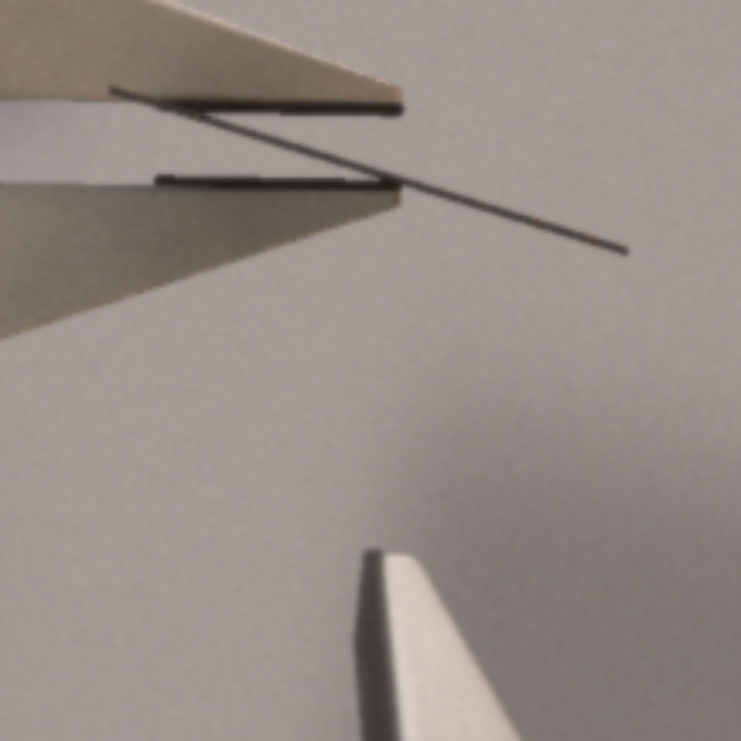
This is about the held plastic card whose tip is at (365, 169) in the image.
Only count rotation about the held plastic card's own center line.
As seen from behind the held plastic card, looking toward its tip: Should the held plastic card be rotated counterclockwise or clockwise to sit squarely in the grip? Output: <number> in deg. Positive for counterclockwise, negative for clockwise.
-16
